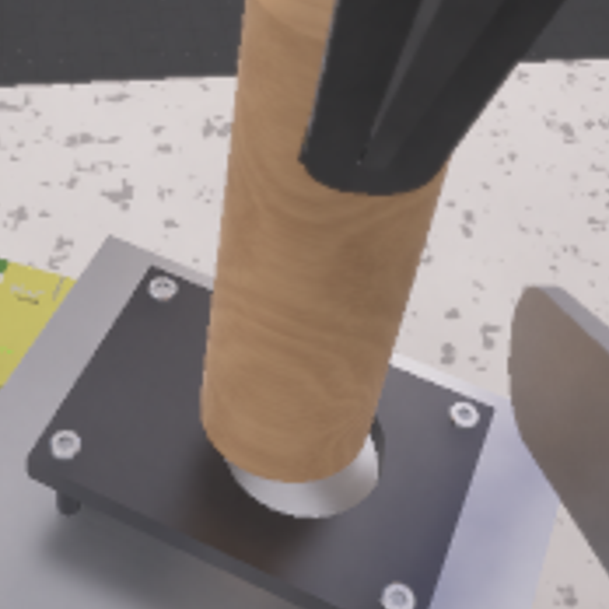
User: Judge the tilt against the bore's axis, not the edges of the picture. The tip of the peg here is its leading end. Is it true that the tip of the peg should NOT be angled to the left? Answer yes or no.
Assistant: no
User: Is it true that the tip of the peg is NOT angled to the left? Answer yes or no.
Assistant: yes
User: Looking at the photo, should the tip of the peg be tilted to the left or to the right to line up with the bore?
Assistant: To the left.
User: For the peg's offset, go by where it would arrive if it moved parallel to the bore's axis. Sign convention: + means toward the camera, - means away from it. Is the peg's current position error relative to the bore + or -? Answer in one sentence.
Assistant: The error is +.
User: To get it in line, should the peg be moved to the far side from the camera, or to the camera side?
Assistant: To the far side from the camera, 2.6 mm.
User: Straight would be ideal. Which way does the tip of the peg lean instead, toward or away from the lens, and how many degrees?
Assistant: Toward the lens, 7°
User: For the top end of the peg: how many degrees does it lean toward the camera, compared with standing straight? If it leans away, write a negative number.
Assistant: -7°
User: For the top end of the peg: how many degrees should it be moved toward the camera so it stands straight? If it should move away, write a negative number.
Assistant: +7°
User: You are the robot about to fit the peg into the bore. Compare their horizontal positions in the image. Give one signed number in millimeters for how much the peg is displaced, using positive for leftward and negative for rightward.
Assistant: +4.9 mm
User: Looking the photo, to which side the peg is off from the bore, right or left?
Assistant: Left
